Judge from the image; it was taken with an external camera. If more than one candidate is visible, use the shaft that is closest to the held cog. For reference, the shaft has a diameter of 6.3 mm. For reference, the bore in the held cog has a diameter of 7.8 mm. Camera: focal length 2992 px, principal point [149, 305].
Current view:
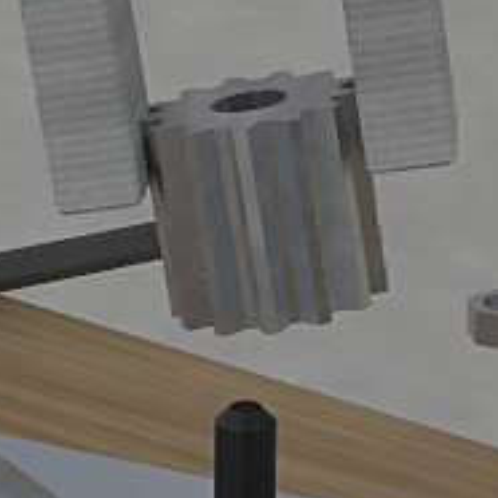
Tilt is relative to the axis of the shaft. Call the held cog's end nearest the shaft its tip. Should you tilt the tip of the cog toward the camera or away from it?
away

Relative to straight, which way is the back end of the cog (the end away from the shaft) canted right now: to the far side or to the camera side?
Far side

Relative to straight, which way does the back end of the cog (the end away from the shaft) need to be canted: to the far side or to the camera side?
Camera side

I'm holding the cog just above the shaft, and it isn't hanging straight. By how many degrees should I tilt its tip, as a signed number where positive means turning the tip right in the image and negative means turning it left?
-9°

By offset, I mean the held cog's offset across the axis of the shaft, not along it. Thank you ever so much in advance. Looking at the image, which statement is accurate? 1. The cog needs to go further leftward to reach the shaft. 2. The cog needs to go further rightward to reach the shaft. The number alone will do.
1

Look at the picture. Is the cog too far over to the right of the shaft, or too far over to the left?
right

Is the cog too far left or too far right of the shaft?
right
